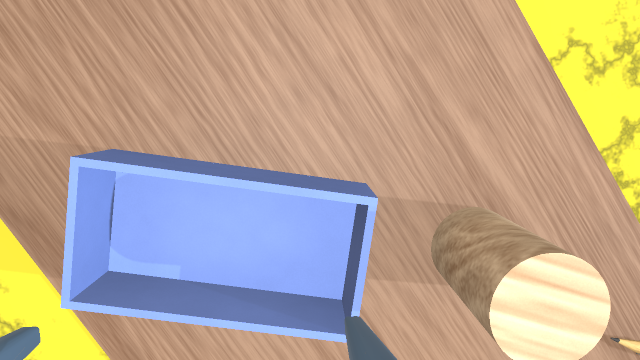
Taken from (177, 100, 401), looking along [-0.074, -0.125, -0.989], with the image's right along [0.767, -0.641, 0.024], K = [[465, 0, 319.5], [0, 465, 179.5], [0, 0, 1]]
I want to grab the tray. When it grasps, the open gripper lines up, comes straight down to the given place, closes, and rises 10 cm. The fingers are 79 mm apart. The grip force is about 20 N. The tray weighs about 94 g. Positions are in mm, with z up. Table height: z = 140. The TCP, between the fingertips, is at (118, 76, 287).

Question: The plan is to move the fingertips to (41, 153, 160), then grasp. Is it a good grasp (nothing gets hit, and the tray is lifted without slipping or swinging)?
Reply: Yes
